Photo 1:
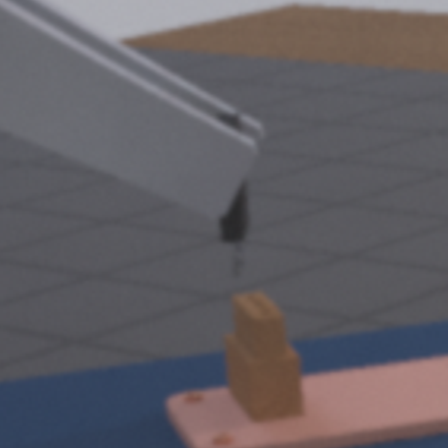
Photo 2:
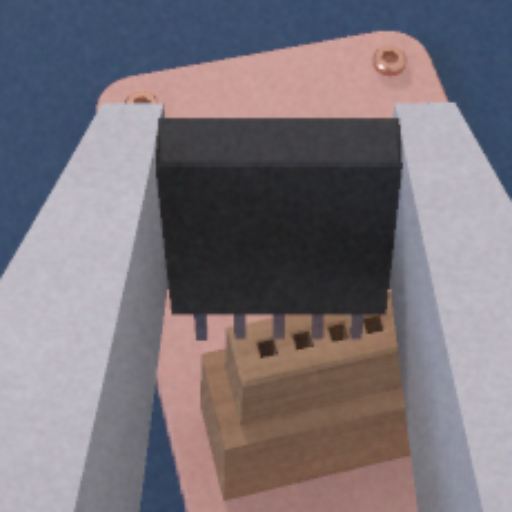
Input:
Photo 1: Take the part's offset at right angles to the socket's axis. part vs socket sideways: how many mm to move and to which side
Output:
3.1 mm, right
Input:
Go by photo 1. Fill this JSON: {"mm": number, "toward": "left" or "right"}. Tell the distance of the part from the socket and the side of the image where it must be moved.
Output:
{"mm": 3.1, "toward": "right"}
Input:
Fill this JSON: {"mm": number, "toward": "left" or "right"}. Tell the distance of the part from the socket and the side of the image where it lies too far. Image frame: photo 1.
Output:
{"mm": 3.1, "toward": "left"}
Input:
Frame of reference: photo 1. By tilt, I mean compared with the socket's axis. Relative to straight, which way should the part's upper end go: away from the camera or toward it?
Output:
Its upper end should go toward the camera.
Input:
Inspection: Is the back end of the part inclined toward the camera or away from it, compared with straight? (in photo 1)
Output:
The back end is inclined 2.4° away from the camera.
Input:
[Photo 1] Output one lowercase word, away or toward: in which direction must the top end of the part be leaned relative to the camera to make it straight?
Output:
toward
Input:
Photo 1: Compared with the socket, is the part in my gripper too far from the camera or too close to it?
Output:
It's too far from the camera.
